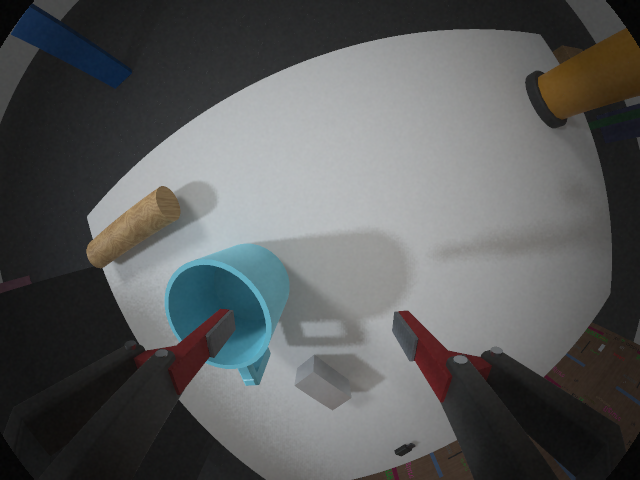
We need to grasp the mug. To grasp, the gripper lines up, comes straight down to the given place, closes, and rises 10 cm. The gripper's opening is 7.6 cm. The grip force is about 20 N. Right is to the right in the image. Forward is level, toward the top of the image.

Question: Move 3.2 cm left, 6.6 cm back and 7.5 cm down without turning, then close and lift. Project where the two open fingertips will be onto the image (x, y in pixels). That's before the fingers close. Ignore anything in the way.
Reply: [239, 347] and [324, 352]

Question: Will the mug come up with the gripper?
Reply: Yes.

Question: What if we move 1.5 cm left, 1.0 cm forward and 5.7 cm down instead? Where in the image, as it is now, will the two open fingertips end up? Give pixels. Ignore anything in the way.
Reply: [241, 272] and [348, 273]

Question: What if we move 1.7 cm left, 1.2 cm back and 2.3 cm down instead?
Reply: [224, 320] and [350, 325]

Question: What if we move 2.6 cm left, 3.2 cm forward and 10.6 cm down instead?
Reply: [248, 236] and [331, 236]

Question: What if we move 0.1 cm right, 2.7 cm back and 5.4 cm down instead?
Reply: [265, 322] and [369, 323]
